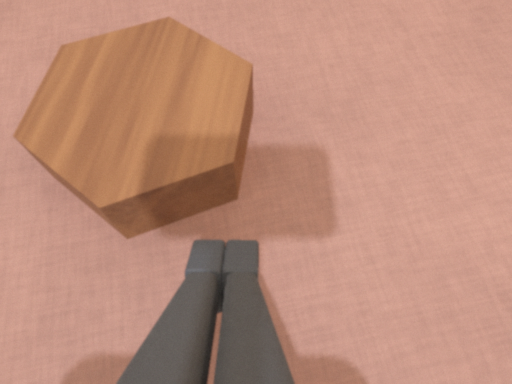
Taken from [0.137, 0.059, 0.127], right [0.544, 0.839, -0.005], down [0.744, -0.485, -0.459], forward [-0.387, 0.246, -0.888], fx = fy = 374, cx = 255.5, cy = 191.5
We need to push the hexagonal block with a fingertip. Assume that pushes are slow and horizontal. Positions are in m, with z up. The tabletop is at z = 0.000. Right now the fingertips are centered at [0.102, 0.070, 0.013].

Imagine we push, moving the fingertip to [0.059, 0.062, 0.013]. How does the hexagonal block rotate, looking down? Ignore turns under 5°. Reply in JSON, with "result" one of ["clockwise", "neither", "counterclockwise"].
{"result": "clockwise"}
